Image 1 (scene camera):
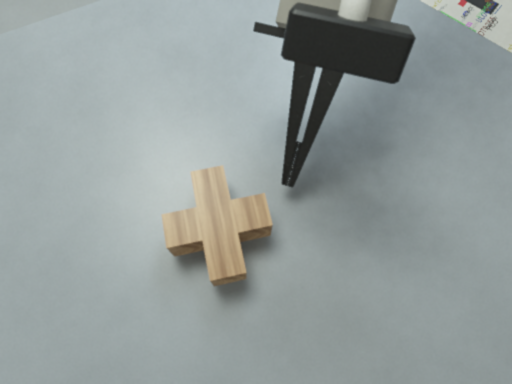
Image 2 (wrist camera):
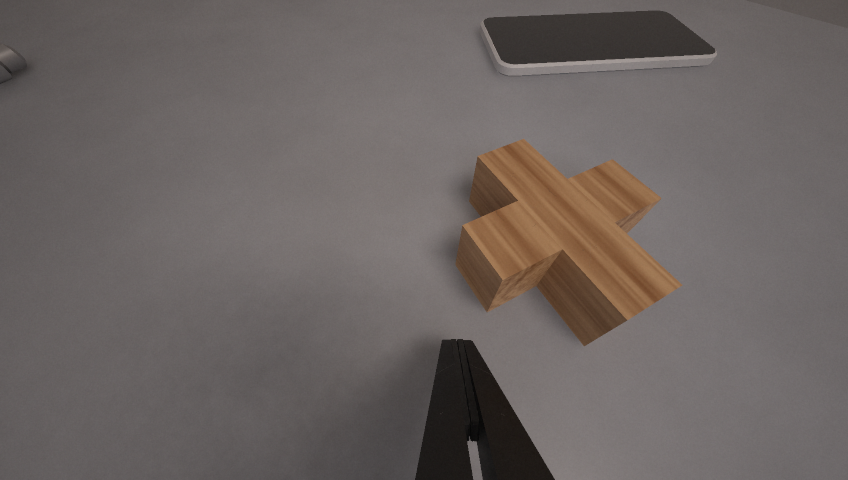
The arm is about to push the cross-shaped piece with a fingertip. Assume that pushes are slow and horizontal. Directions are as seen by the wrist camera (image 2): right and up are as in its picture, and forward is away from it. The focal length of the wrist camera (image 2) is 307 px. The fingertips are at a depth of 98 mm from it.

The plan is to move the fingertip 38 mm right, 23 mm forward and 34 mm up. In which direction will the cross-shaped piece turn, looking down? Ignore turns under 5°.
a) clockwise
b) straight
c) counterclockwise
b

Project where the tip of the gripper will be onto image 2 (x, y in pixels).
(547, 238)

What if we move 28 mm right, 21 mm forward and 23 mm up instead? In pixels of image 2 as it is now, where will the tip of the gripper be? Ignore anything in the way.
(522, 266)

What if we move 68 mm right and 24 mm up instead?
(669, 269)

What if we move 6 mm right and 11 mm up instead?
(475, 311)

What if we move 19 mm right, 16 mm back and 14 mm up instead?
(533, 313)

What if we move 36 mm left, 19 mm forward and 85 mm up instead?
(356, 105)
